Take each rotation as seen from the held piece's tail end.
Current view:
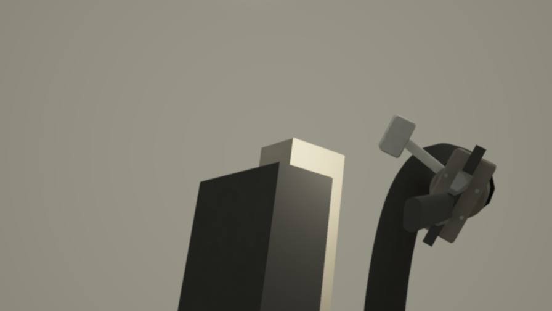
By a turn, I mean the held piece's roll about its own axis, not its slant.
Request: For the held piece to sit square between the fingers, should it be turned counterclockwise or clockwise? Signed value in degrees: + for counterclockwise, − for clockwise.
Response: +23
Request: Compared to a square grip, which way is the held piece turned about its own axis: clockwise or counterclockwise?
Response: Clockwise
